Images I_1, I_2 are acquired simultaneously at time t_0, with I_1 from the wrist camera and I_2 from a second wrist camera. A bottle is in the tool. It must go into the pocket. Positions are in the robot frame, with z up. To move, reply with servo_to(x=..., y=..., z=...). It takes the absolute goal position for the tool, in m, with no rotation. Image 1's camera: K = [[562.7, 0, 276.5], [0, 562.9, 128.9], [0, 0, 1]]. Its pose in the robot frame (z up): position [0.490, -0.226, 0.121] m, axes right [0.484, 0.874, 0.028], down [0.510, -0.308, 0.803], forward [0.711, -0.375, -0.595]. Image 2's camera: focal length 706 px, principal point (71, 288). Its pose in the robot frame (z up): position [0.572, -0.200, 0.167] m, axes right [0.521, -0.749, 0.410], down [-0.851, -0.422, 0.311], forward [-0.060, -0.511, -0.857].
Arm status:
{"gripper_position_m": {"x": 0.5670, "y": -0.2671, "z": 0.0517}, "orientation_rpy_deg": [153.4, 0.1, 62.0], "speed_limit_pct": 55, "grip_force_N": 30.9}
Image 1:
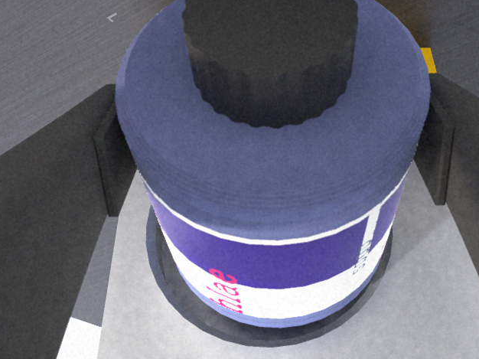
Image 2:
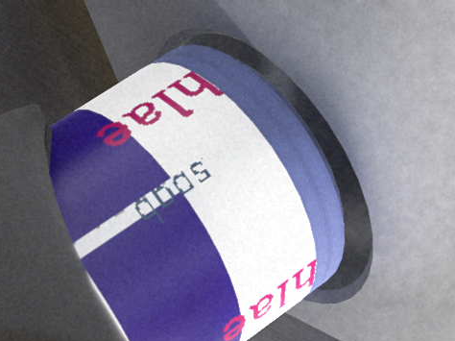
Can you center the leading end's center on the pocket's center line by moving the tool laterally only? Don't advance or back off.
servo_to(x=0.5660, y=-0.2689, z=0.0511)
